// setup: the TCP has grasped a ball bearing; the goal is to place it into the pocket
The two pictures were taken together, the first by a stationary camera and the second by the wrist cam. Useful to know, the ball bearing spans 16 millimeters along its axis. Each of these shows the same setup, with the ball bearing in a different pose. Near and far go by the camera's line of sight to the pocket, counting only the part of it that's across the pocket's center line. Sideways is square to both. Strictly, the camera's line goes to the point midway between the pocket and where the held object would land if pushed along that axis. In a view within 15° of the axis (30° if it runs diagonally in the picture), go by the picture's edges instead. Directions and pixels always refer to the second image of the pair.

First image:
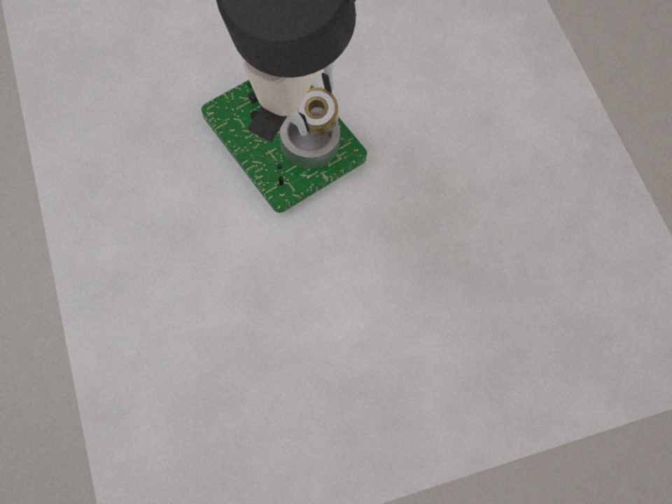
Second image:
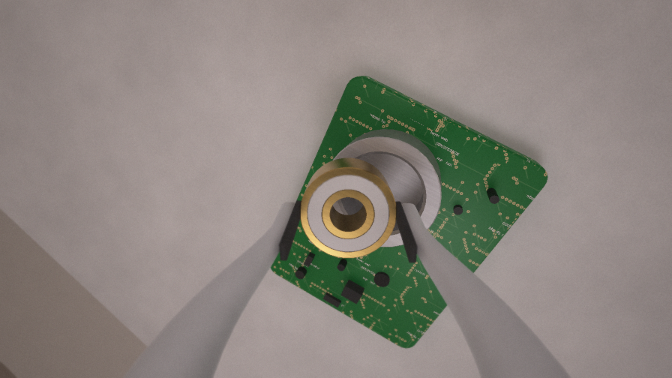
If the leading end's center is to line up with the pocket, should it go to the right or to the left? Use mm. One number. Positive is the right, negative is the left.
9.6
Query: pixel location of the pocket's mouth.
[379, 195]
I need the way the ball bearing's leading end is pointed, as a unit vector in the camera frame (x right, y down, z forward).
[0.03, -0.28, 0.96]
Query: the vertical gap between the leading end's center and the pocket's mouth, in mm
8.1 mm

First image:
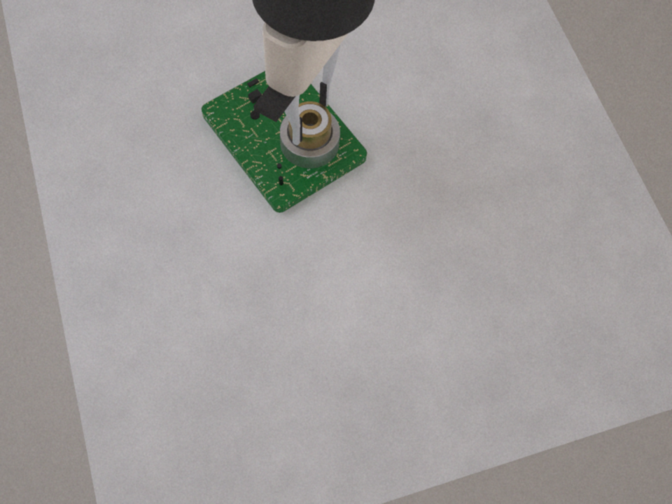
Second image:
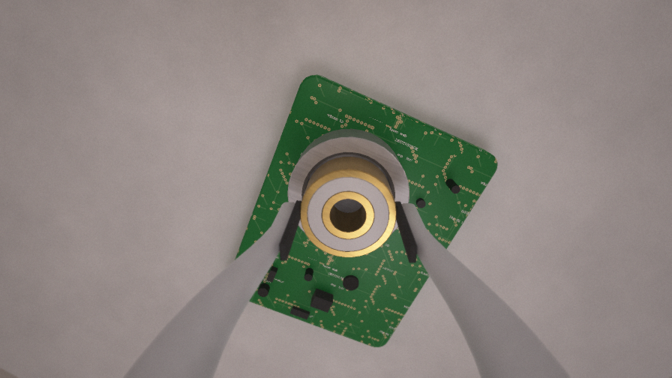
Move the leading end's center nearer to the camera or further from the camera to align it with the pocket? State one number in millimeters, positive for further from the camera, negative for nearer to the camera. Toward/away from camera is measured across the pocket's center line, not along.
0.0
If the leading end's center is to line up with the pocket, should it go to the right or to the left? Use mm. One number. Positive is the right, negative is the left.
0.0
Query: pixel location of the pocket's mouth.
[348, 197]
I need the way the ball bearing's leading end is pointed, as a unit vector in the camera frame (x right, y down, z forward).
[0.04, -0.35, 0.94]
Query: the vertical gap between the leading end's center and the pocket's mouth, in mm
0.3 mm
